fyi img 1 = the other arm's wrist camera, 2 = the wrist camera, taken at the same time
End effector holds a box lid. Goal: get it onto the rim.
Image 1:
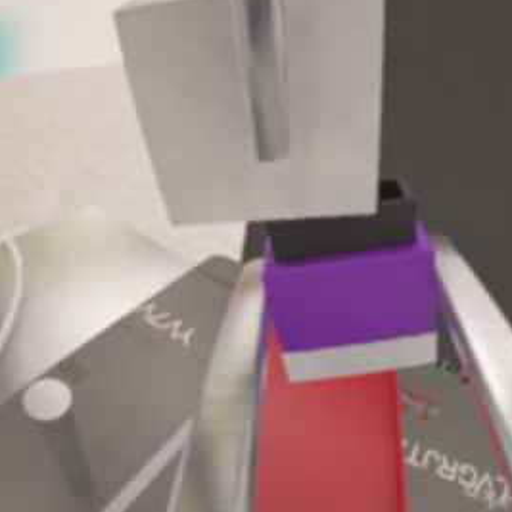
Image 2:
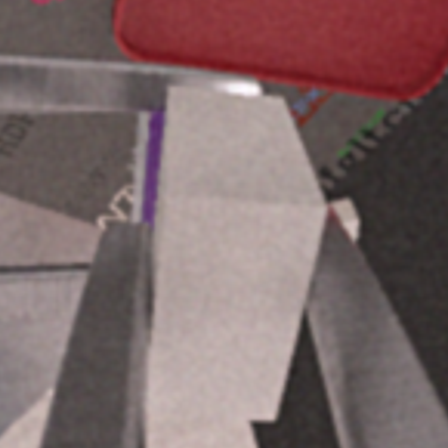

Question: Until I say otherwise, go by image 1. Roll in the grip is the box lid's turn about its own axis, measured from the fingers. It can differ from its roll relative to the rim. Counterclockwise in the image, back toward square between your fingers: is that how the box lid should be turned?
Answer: Yes
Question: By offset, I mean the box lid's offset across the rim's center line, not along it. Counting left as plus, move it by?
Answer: -10.7 mm
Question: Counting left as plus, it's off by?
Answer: 10.7 mm
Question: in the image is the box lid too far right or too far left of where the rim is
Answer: too far left
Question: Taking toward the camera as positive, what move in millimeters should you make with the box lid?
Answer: -5.0 mm
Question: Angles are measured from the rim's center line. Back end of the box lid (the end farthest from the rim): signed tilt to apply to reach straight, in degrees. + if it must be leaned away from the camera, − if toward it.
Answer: 14.5°
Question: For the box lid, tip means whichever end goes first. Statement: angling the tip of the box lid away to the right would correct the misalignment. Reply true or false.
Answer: true
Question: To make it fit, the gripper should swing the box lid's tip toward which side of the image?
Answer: Right
